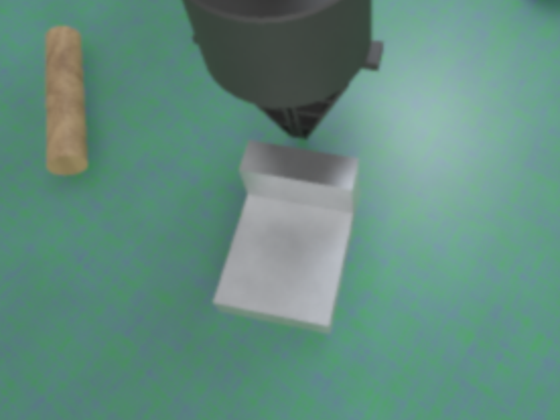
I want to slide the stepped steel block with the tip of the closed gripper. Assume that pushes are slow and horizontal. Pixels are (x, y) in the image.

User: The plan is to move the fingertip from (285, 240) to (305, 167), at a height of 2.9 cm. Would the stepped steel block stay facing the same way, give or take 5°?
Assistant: Yes
